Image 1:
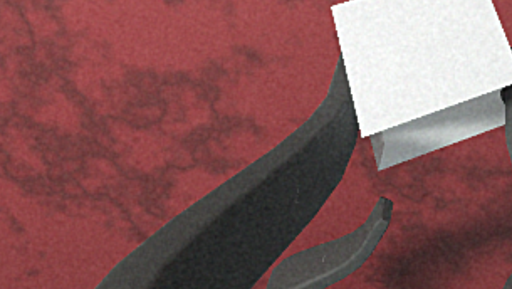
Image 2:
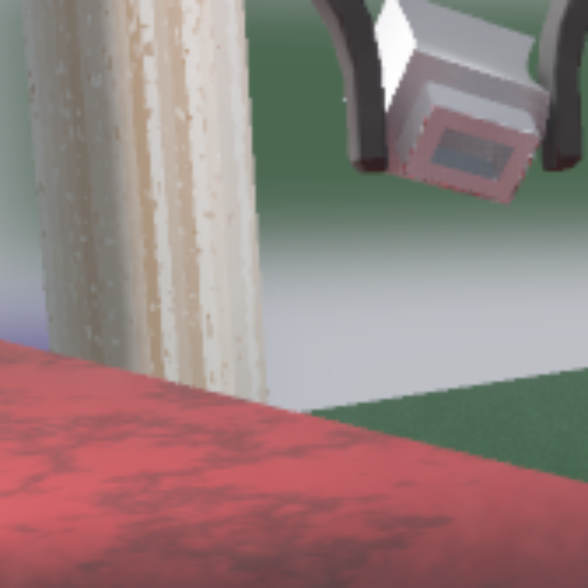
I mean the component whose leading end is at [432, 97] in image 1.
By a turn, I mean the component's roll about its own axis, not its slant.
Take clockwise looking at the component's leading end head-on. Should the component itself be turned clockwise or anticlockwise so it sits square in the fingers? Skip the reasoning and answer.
anticlockwise
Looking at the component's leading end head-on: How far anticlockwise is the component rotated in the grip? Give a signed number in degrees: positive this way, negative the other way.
-18.5
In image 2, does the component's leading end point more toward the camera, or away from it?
toward
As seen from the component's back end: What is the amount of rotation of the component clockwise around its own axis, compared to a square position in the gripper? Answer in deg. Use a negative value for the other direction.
-18.5
